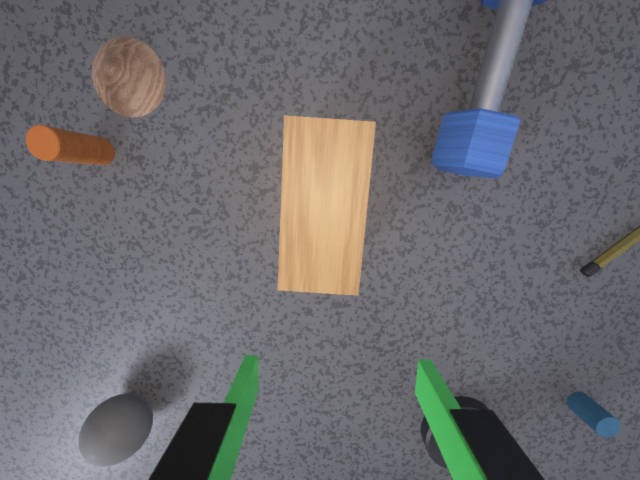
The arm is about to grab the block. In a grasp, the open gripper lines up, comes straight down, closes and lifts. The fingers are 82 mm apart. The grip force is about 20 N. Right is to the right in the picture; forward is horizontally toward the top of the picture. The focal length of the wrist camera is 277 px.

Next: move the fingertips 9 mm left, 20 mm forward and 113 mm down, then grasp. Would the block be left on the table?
No.
